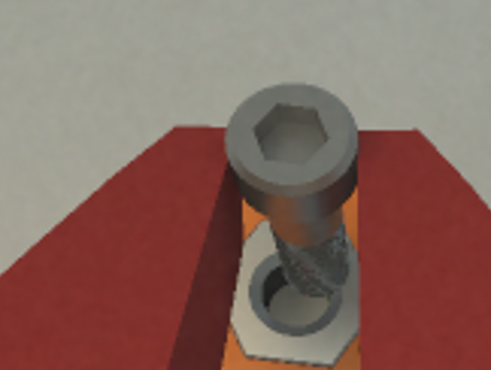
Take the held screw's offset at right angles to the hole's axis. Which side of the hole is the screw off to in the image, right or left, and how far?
Right, 3 mm

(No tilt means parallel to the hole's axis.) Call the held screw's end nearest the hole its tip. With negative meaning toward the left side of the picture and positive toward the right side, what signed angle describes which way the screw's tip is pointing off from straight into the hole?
+4°

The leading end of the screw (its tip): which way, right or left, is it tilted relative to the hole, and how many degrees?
Right, 4°

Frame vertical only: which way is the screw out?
Toward the top

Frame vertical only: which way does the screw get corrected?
Toward the bottom

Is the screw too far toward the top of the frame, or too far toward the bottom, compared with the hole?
Too far toward the top

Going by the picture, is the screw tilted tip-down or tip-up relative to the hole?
tip-down

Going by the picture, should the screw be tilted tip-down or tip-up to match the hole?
tip-up
